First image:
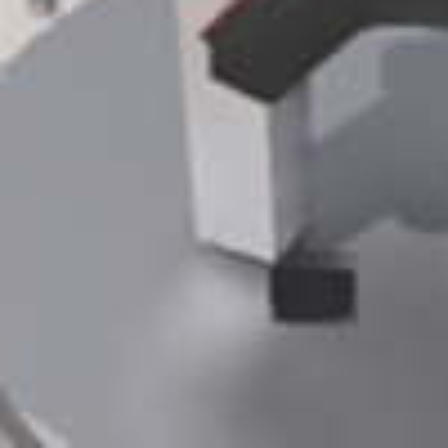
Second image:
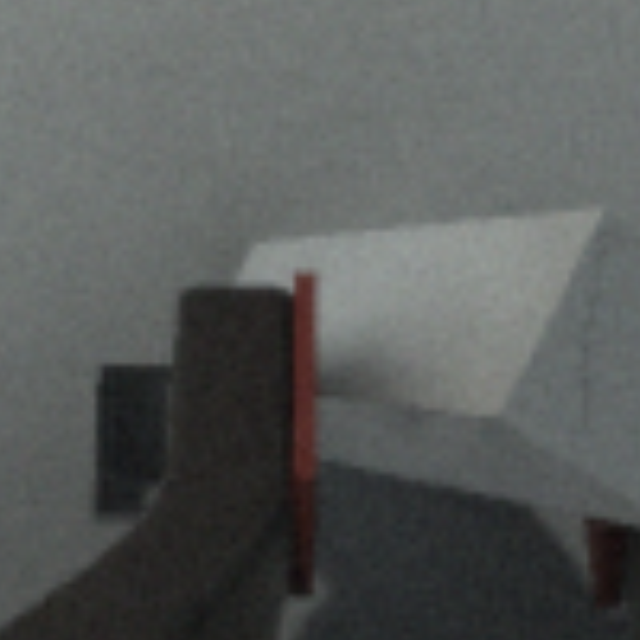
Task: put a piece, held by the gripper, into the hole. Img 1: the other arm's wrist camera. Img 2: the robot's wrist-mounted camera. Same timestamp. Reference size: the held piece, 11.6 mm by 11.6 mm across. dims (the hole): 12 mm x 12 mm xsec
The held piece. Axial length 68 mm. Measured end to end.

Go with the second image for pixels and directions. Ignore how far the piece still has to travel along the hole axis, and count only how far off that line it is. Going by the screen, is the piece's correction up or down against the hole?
The correction is down on the screen.
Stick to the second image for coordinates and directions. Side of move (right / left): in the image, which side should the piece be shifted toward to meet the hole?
Left
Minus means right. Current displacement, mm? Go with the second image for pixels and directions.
-8.4 mm
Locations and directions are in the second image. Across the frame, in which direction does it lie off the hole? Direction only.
right
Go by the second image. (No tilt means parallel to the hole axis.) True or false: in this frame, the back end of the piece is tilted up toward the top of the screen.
True
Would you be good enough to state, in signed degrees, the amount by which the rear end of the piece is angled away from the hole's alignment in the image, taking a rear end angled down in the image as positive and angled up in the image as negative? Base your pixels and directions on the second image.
-5°
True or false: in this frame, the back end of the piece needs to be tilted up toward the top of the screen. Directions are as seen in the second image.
False
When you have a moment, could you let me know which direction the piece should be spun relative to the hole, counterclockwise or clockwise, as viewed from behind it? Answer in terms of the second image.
Counterclockwise
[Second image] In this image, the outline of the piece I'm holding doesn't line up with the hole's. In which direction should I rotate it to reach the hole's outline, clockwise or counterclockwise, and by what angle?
Counterclockwise, 29°.
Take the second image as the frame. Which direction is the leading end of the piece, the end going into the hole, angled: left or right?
left
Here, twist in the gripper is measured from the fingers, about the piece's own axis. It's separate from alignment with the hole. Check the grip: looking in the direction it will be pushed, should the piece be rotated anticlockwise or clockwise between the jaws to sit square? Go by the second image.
It should be rotated anticlockwise between the jaws.
